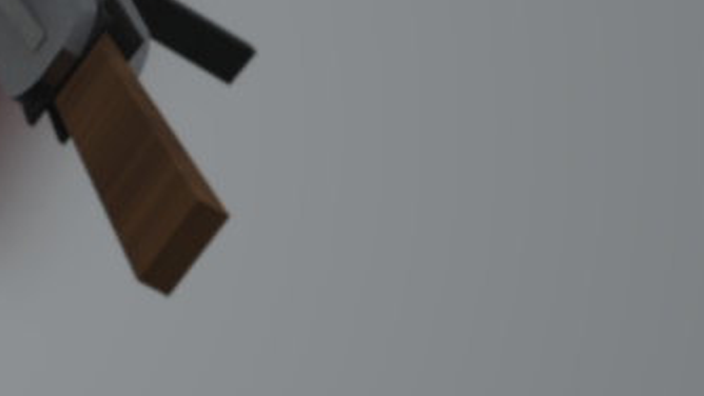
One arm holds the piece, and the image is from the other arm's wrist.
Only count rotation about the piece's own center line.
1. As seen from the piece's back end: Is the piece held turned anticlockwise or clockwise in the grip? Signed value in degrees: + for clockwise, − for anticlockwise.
2
